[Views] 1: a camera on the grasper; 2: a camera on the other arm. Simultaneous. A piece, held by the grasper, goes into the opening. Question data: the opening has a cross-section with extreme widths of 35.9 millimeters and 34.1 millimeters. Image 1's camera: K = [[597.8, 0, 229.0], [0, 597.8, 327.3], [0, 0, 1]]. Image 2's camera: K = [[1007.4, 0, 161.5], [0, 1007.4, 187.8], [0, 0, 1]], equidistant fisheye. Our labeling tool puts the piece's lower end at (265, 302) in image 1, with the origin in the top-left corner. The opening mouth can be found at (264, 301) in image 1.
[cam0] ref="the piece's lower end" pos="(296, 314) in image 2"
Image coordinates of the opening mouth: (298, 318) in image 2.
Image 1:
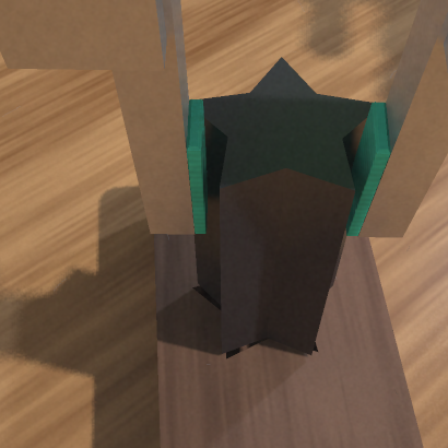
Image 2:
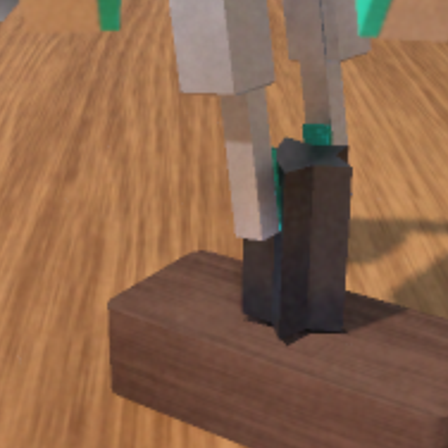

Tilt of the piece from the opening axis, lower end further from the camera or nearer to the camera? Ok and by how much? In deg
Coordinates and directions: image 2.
0.0°

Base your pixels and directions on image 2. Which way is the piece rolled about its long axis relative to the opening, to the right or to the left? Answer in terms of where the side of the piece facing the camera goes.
left

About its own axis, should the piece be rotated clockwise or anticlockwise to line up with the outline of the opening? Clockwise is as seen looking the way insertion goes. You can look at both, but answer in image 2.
anticlockwise

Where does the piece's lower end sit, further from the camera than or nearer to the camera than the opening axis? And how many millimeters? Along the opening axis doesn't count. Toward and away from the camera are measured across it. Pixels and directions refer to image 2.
further, 0.5 mm

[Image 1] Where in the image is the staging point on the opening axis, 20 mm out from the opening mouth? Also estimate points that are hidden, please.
(270, 253)

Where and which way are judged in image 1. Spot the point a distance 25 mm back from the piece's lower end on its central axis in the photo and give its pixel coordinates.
(272, 239)

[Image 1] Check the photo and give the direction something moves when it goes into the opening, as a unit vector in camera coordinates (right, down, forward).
[0.00, 0.50, 0.86]

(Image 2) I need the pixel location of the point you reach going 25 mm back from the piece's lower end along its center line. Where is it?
(299, 245)

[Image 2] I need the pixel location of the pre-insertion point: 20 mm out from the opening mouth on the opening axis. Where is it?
(301, 263)

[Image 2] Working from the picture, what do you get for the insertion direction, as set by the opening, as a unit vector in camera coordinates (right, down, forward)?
[0.01, 0.93, 0.36]

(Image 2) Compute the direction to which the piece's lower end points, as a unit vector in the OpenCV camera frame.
[0.01, 0.93, 0.36]

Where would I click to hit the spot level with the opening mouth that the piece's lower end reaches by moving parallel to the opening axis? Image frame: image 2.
(296, 317)

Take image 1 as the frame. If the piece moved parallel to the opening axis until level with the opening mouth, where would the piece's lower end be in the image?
(265, 305)
